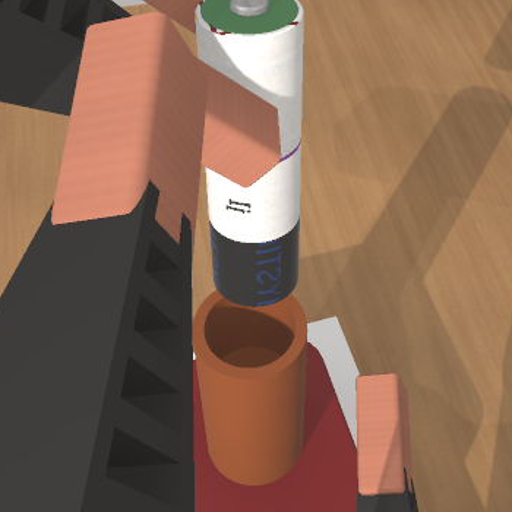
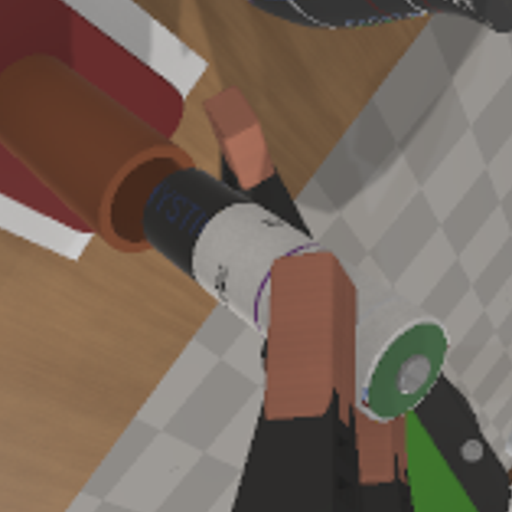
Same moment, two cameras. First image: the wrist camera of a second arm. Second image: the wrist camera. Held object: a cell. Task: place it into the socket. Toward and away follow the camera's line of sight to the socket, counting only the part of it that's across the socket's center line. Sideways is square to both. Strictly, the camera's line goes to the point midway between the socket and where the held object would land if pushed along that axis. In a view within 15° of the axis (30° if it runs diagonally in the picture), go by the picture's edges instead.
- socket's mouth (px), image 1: (249, 327)
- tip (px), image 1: (256, 276)
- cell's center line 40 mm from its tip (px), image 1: (251, 73)
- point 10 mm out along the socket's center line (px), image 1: (248, 294)
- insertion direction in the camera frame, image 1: [-0.01, 0.69, 0.72]
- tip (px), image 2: (180, 210)
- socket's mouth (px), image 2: (150, 200)
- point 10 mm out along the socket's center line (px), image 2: (185, 229)
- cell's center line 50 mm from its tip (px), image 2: (409, 371)
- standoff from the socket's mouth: 9.7 mm
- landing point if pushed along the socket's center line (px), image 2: (145, 182)
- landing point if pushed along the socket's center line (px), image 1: (257, 309)
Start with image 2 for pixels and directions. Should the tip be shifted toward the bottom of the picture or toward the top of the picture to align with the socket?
down
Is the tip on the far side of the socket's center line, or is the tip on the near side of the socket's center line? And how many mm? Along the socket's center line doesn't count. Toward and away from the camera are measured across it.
near side, 3.5 mm
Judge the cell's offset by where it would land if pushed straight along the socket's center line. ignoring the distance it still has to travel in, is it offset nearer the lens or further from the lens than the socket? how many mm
nearer the lens, 3.5 mm
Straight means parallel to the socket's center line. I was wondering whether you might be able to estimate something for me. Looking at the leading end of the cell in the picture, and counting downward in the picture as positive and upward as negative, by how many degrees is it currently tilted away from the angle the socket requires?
+2°
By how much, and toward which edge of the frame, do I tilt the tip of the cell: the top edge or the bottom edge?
2° toward the top edge
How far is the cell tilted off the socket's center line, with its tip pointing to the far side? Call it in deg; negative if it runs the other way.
8
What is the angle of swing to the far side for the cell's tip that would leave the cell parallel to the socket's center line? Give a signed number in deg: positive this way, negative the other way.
-8
